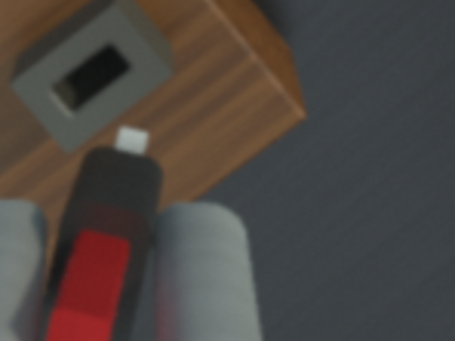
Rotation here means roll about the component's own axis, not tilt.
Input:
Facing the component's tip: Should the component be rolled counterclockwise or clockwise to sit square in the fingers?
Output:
Clockwise
